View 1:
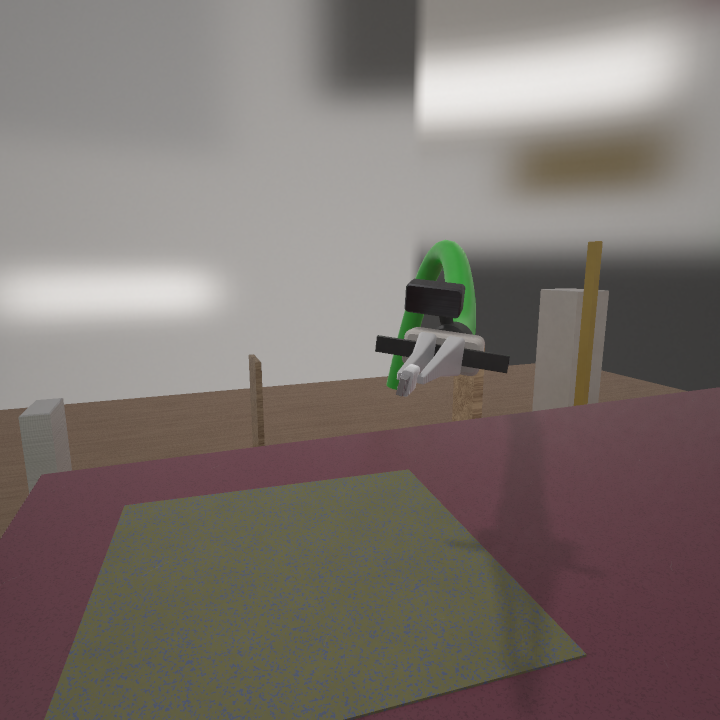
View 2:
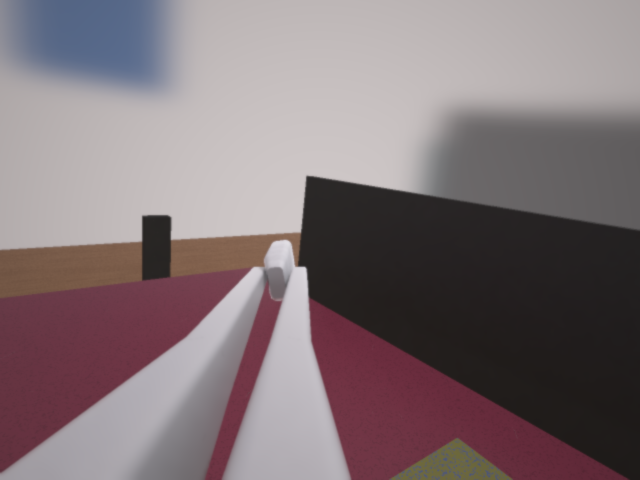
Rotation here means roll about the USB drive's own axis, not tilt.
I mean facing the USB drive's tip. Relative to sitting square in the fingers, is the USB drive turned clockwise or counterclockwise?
clockwise
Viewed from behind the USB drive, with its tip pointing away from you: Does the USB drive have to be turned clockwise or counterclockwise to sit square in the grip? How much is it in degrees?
7.8 degrees clockwise
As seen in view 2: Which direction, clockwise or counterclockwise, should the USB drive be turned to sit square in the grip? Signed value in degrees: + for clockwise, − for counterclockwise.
7.8
